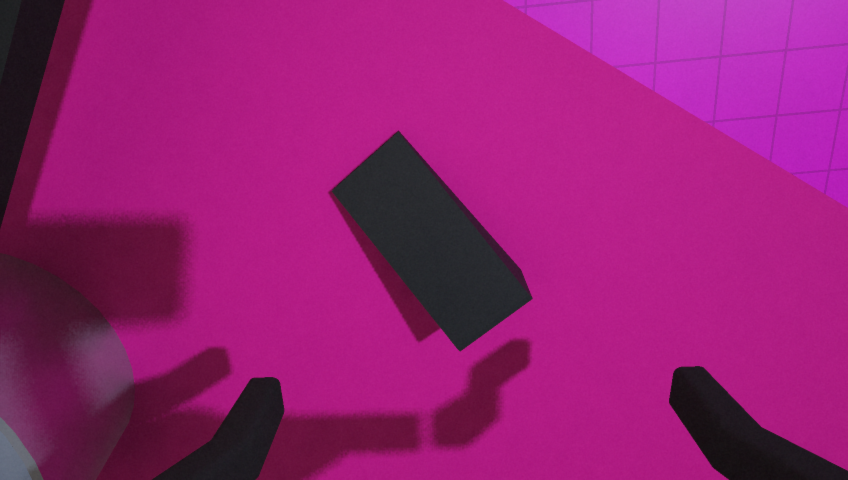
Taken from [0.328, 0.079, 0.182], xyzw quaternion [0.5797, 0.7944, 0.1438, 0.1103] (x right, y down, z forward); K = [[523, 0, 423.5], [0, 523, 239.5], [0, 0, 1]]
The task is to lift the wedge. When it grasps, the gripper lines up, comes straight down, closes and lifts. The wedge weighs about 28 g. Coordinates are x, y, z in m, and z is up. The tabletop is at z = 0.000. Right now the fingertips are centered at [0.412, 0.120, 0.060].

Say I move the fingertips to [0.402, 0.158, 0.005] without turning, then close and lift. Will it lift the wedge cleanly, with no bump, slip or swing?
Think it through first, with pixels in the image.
Open fingertips: [424, 310] and [713, 302]
Their height above the table: 0.005 m
Way in: clear.
The fingers overlap it by 0.019 m from their tips.
They only catch its edge, so the first finger pushes it aside.
Answer: No.
